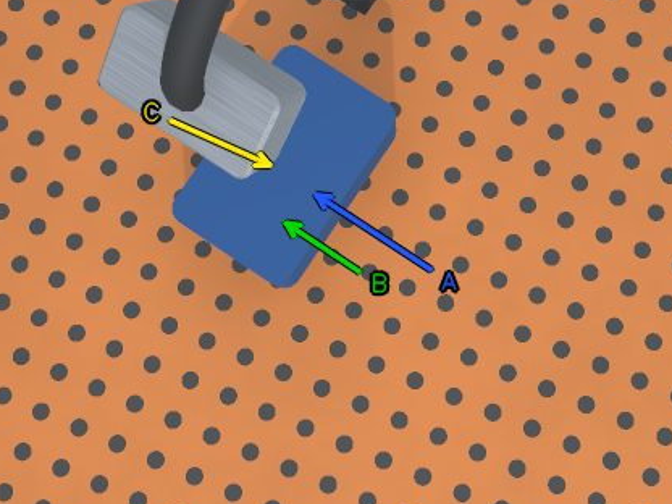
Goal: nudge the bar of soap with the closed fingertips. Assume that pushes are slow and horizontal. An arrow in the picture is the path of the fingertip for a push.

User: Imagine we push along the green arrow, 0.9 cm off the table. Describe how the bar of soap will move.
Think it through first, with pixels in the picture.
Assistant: The push goes from (359, 271) to (286, 223).
In the picture, it goes mostly left.
The center of mass is at (288, 168).
The push's line passes below the center of mass.
Pushing left, below the center of mass, turns it clockwise.
Answer: It slides, and turns clockwise by about 15° (seen from above).
